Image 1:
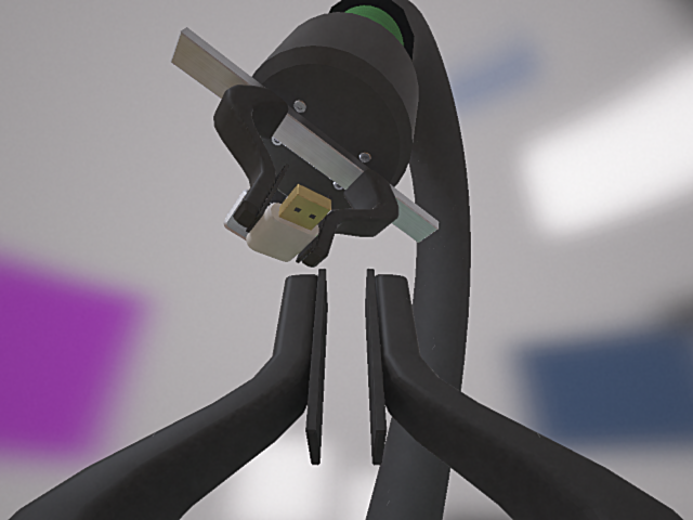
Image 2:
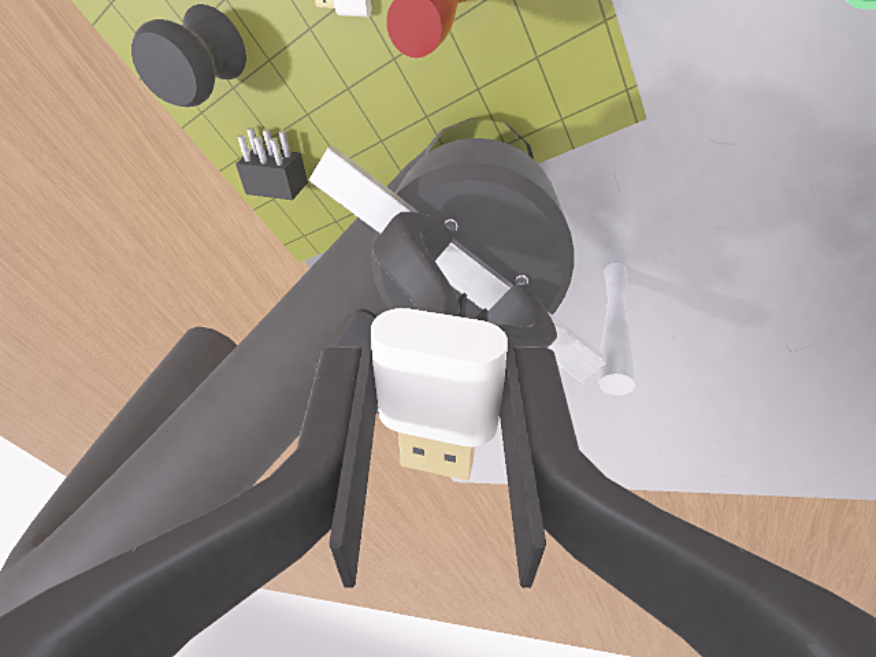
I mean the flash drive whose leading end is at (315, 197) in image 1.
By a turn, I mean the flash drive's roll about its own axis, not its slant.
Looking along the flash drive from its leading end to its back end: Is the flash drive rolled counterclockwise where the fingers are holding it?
yes
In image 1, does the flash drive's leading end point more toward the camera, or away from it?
toward
